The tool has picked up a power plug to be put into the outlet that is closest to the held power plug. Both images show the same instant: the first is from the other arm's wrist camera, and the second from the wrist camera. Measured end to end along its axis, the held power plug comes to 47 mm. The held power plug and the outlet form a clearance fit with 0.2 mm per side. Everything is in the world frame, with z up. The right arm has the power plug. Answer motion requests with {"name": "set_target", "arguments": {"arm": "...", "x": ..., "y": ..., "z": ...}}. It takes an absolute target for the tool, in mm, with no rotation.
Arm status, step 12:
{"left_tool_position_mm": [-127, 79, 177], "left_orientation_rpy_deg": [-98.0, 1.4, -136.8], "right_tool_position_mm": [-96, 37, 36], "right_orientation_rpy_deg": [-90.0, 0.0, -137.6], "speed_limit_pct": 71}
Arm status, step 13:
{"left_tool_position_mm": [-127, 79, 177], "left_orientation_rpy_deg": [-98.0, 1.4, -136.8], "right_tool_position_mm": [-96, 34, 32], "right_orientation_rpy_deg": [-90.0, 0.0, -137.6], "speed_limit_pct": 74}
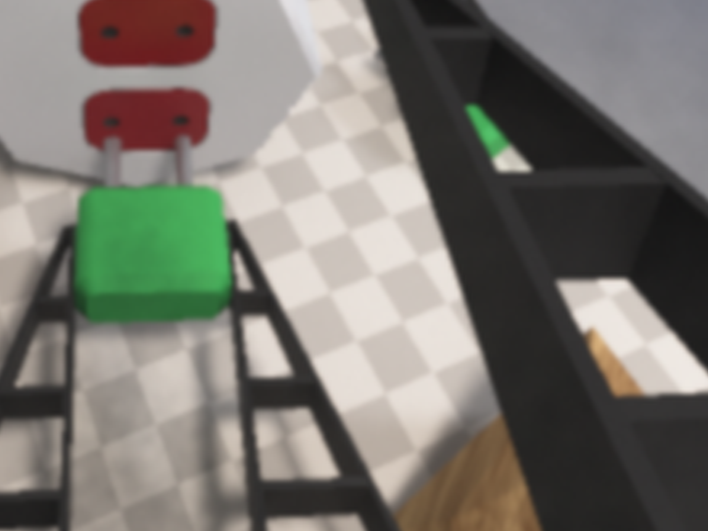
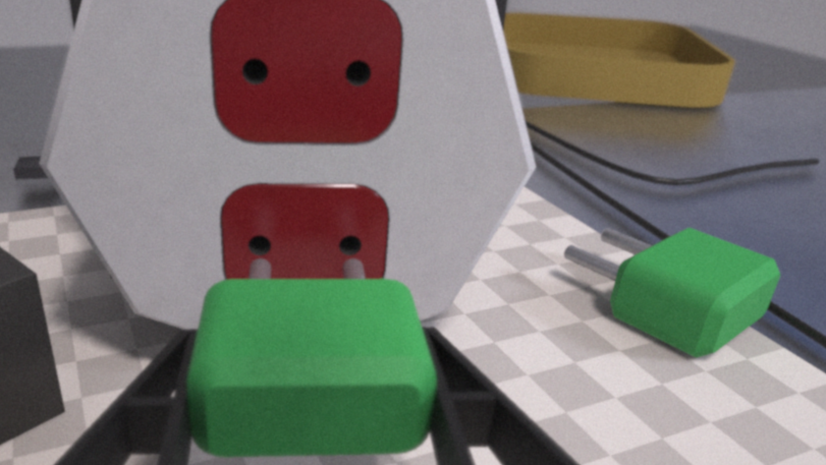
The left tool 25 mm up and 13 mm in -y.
{"name": "set_target", "arguments": {"arm": "left", "x": -127, "y": 66, "z": 202}}
